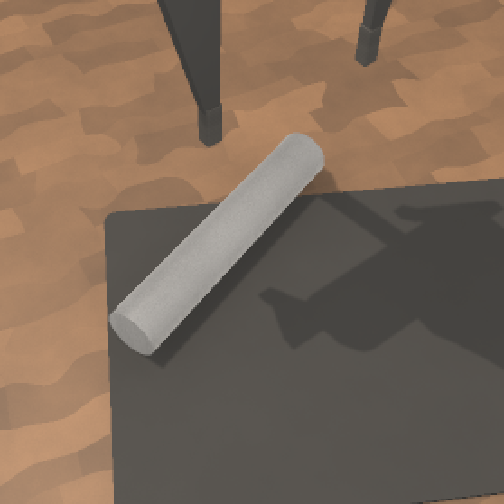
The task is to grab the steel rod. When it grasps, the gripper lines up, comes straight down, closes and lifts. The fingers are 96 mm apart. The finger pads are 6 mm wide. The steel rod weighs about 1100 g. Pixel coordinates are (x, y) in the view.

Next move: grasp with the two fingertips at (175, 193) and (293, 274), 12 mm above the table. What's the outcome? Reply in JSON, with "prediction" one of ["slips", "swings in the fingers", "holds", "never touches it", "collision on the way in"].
{"prediction": "holds"}
